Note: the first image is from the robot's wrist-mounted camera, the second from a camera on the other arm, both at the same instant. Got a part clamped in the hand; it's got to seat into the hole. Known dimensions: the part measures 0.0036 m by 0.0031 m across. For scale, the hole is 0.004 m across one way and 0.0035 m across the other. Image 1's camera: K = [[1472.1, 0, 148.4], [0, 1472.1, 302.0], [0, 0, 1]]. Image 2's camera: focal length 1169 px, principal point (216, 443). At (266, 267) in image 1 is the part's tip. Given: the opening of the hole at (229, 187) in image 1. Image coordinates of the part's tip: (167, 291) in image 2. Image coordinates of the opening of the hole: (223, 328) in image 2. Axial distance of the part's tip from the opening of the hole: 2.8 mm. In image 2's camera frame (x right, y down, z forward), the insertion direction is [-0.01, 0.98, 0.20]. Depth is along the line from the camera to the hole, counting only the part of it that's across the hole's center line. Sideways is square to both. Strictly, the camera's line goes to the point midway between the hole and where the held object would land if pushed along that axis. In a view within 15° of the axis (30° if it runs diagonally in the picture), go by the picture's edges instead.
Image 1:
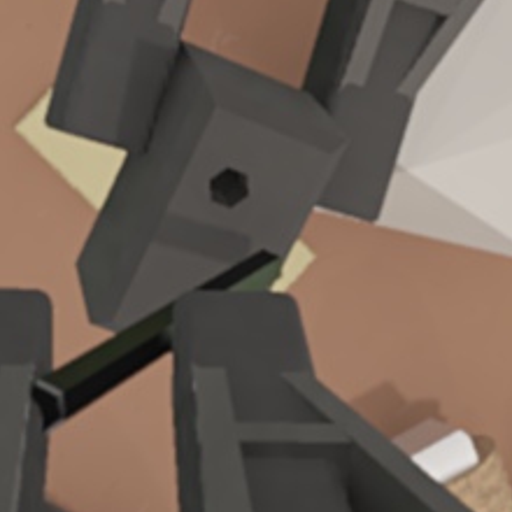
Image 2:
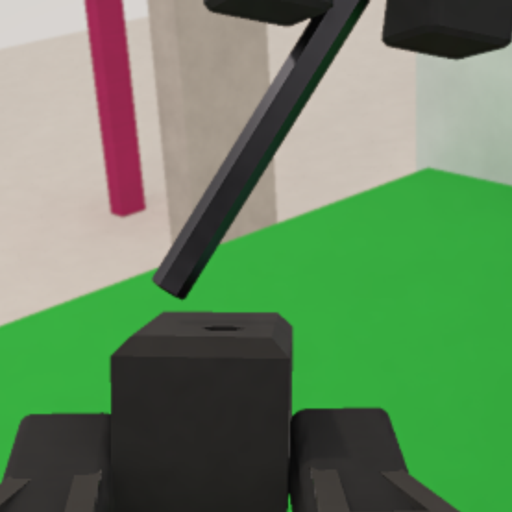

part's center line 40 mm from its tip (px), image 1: (79, 383)
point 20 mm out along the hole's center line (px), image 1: (277, 276)
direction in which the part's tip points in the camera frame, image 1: [0.37, -0.21, 0.90]
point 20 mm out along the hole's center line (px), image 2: (225, 89)
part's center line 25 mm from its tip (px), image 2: (317, 47)
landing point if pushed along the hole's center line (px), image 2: (167, 322)
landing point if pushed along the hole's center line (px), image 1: (259, 255)

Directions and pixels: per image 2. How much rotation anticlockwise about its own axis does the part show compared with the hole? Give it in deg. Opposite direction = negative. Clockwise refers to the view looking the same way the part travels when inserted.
+5

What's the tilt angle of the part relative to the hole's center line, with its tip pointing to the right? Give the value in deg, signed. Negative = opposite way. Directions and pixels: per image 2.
-32

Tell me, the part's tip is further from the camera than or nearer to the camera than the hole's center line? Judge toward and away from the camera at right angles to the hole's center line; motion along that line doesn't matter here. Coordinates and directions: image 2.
further

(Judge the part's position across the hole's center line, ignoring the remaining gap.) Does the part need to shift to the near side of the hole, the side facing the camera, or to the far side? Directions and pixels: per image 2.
near

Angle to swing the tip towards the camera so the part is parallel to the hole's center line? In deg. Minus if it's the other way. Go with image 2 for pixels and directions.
+1

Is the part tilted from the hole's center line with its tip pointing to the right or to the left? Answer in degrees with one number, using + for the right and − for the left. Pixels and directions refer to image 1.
+21

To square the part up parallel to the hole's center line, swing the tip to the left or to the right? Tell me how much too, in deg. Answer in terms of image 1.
left, 21°
